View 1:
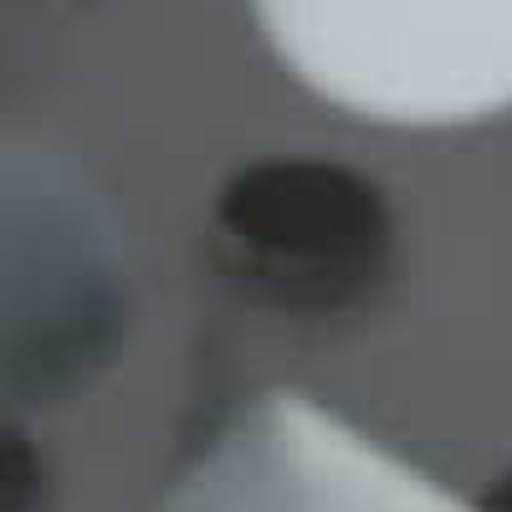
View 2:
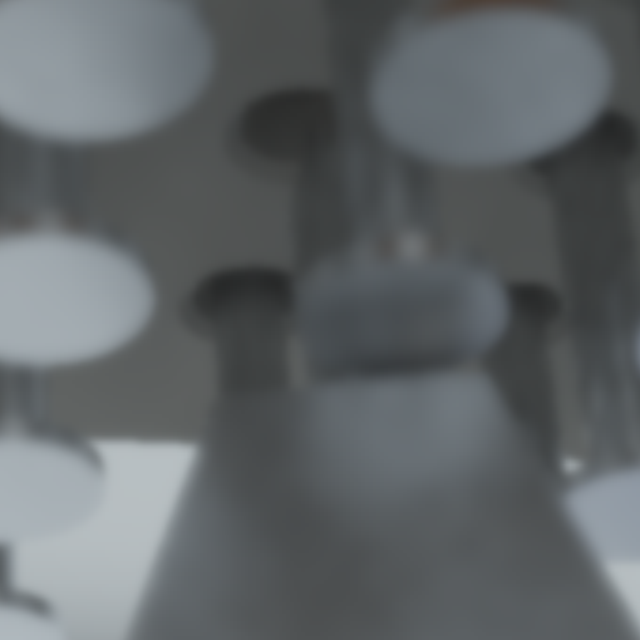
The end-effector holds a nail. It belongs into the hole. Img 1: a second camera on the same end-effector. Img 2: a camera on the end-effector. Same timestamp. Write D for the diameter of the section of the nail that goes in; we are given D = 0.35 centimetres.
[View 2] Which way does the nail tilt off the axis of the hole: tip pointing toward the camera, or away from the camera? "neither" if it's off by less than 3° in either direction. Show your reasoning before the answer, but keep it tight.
If it were straight, the nail would be seen about 51° from end-on
It's seen about 45° from end-on
Its tail end leans 51 - 45 = 6° toward the camera, so its tip points away from the camera
So: Away
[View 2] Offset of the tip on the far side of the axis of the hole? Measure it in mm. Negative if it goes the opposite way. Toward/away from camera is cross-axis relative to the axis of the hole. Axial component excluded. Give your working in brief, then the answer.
View 2: tip at (318, 127), hole at (299, 136)
View 1: tip at (258, 254), hole at (298, 250)
Let g be the gap along the axis, d the offset away from view 2's camera, and s the offset to the right in view 2
s ≈ 0.9 mm
In view 2 it looks -0.3 mm out along the axis: 0.78 g + 0.62 d = -0.3
In view 1 it looks 0.1 mm out along the axis: 0.51 g - 0.66 d - 0.56 s = 0.1
Solving: g = 0.2 mm, d = -0.8 mm
So: -0.8
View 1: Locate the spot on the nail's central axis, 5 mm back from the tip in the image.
(245, 359)
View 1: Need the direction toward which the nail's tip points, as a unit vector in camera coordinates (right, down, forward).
[0.08, -0.65, 0.75]
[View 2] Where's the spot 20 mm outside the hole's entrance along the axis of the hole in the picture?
(333, 530)
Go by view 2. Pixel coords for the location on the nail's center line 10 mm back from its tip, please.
(339, 300)
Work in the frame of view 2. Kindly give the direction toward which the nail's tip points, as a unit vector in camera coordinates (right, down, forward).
[-0.09, -0.79, 0.60]
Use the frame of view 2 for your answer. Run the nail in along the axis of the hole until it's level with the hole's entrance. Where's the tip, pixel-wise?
(318, 124)
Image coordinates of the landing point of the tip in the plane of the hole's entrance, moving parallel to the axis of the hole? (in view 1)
(258, 251)
